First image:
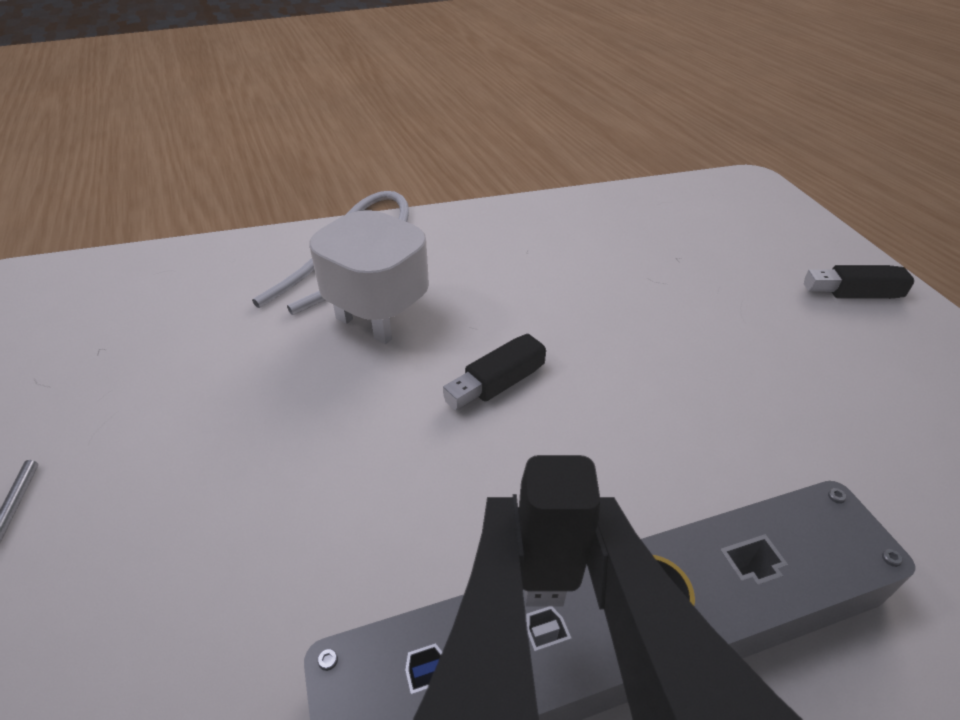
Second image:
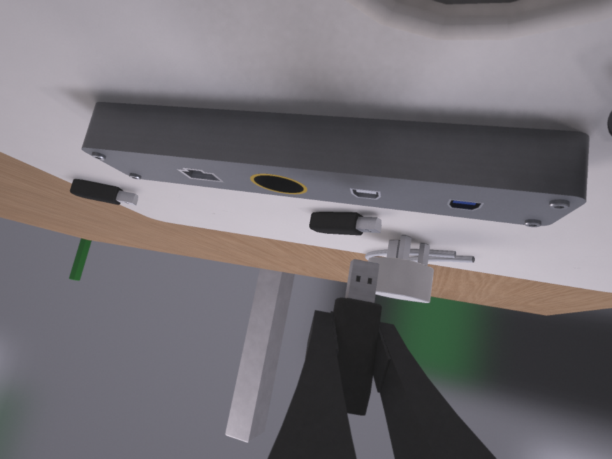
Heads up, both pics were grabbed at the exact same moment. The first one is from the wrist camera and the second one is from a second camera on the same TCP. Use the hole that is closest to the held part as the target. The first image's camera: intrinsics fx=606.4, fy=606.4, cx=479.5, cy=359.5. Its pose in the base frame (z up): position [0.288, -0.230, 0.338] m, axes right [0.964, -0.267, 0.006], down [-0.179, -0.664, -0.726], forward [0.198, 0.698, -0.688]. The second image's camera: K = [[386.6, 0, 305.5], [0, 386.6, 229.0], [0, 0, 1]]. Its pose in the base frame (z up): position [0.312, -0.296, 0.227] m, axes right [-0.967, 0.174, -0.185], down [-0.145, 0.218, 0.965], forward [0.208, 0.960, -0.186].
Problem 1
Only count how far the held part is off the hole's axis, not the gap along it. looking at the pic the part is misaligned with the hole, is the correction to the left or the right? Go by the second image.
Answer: to the left

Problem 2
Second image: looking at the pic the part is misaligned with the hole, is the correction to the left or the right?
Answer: to the left

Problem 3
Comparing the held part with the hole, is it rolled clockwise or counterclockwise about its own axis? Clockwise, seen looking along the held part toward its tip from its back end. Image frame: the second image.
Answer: Clockwise

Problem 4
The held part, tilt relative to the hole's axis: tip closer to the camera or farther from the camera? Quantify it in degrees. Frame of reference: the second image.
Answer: Farther, 2 degrees

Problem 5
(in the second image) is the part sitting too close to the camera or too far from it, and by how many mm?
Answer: too close to the camera, 0.9 mm
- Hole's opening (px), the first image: [546, 626]
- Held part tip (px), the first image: [543, 590]
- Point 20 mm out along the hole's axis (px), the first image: [553, 588]
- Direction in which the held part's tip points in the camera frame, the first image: [0.00, 0.70, 0.71]
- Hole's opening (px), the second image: [365, 194]
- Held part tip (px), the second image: [363, 262]
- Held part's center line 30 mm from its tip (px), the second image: [349, 362]
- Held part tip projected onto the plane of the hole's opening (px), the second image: [374, 194]
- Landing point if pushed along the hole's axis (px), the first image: [536, 633]
